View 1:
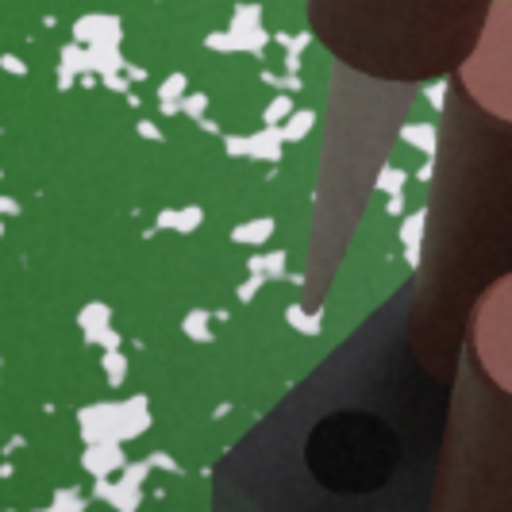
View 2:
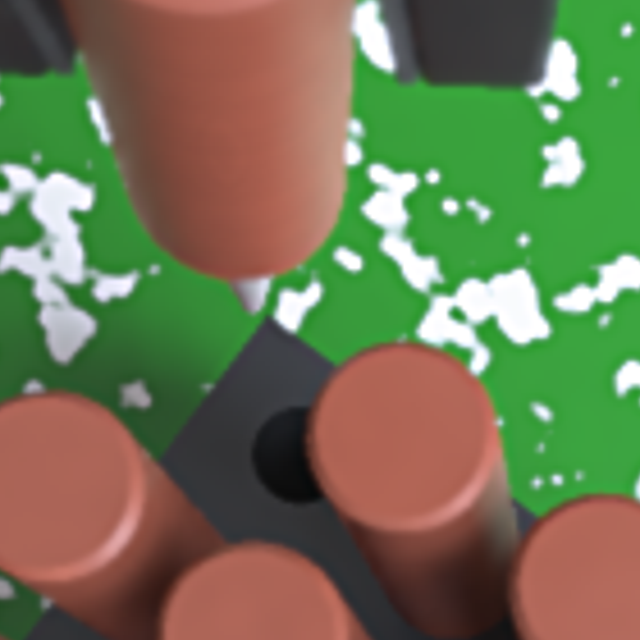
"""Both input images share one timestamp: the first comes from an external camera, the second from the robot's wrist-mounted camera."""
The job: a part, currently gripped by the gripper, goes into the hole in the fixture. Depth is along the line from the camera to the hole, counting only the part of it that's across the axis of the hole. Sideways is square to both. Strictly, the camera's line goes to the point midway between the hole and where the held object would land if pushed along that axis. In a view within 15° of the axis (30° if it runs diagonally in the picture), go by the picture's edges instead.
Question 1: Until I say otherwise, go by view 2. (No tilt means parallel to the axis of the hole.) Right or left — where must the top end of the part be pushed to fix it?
It must be pushed to the left.

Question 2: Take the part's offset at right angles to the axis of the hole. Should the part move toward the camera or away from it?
toward

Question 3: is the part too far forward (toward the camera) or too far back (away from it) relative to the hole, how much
too far back, 6.1 mm

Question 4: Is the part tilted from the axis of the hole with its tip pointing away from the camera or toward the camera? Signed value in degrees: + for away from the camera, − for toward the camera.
10

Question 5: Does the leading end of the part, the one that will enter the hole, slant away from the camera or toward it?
away

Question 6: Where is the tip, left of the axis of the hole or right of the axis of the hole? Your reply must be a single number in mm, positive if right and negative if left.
3.8

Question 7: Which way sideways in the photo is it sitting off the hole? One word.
right
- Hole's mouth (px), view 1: [352, 452]
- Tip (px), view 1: [309, 309]
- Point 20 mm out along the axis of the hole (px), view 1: [361, 381]
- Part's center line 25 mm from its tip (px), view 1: [348, 172]
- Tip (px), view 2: [251, 302]
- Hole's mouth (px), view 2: [300, 455]
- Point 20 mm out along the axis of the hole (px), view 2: [273, 409]
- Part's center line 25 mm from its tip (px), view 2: [244, 243]
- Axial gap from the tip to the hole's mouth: 35.7 mm
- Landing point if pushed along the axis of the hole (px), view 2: [303, 399]
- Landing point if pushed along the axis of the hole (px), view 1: [298, 443]

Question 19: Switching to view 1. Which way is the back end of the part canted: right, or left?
It's canted right.

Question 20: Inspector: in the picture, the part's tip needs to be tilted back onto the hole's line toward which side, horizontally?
Right
